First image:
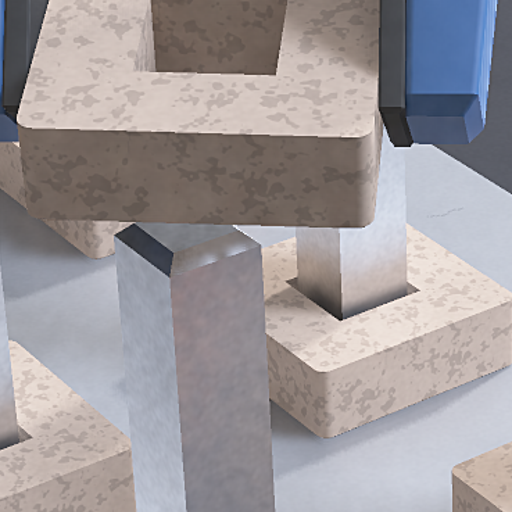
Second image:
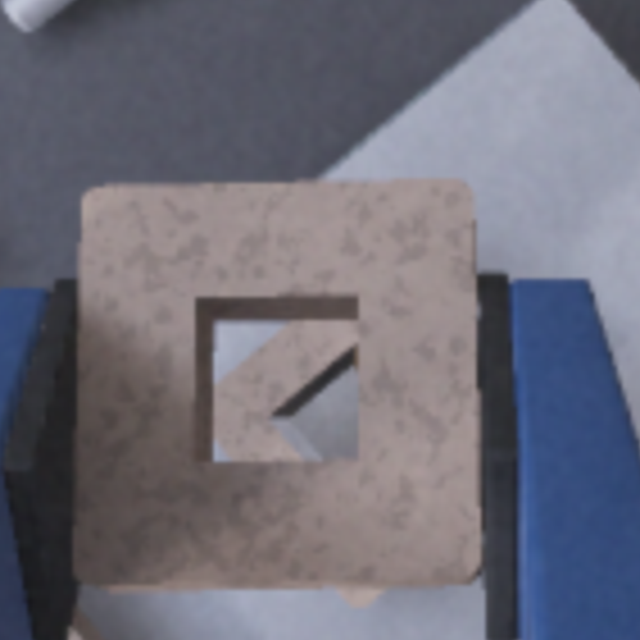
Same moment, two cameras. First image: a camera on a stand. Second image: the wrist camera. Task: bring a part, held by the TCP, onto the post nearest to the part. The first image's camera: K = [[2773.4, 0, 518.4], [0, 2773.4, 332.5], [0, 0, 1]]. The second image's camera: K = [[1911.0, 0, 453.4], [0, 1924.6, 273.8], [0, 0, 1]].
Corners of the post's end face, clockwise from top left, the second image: (289, 418), (352, 365), (405, 429), (341, 483)
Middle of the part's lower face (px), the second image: (291, 397)
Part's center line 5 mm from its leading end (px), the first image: (214, 78)

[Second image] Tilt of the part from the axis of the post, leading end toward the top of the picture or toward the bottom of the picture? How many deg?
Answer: Down, 8 deg

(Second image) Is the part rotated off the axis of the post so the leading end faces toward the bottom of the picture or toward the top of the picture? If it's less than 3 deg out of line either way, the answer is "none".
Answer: Down

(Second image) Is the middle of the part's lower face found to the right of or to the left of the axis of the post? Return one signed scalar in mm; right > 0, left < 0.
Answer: -4

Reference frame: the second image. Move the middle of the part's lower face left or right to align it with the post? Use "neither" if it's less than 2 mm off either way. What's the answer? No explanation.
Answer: Right
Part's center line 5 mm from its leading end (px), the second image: (283, 387)
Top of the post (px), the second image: (347, 424)
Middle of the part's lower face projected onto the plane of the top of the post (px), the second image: (303, 399)
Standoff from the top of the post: 12 mm
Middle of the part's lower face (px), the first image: (217, 125)

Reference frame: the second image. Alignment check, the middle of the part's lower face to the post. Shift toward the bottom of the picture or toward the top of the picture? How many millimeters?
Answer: Down, 2 mm

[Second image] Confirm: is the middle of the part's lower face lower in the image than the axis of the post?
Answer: No

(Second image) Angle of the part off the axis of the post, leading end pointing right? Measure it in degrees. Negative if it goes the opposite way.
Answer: 1
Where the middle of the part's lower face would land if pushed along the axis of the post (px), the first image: (223, 238)
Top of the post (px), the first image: (186, 226)
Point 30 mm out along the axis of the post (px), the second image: (321, 424)
